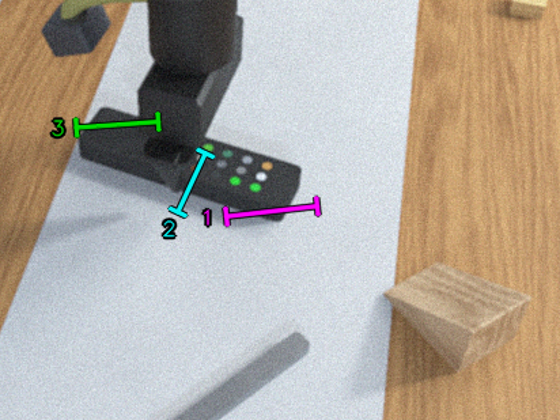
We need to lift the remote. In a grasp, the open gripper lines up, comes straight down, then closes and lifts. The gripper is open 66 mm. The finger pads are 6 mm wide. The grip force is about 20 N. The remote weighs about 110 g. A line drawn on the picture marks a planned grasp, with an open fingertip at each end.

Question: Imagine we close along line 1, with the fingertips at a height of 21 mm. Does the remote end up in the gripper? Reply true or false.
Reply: false
